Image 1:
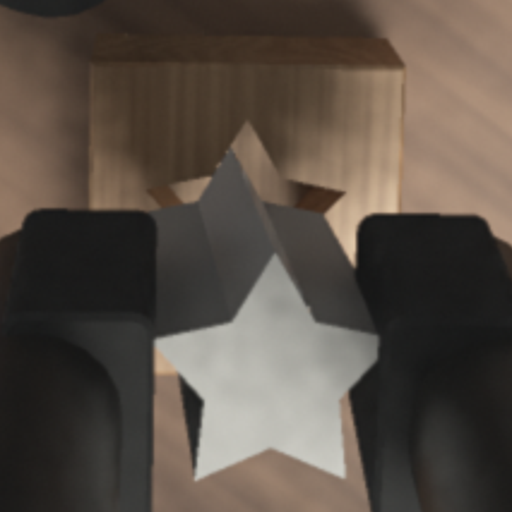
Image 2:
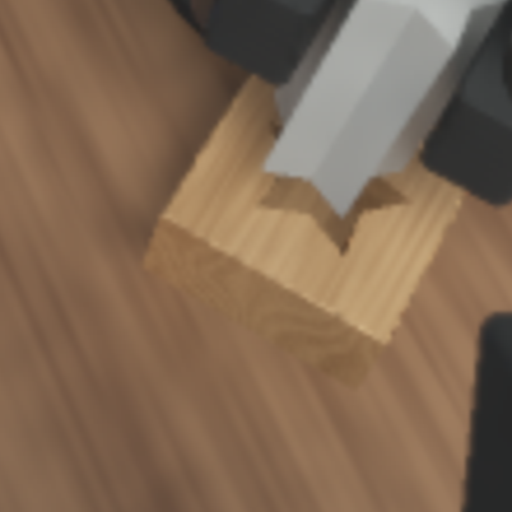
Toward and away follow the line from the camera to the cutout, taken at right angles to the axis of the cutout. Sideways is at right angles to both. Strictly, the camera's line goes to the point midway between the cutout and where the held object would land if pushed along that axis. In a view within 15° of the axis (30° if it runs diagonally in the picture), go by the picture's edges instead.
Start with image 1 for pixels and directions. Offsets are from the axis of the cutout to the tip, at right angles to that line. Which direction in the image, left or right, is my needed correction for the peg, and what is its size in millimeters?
Right, 1.8 mm
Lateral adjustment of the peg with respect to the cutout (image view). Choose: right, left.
Right
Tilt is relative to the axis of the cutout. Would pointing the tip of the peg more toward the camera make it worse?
No
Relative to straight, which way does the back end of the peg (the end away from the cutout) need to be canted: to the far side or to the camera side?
Far side
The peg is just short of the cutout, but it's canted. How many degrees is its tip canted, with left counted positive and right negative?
+3°
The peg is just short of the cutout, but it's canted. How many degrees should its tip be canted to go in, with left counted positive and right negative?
-3°
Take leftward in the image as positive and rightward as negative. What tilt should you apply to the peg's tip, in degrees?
-3°
